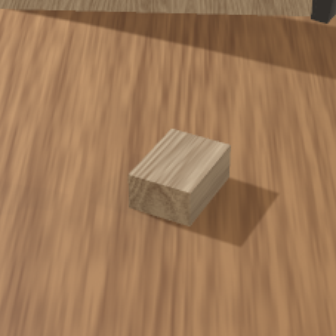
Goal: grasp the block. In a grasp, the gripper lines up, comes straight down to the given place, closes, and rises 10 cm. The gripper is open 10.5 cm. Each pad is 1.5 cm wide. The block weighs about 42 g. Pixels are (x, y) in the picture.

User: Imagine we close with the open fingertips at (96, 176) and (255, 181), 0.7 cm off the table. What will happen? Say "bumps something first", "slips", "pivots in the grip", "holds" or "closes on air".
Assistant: holds
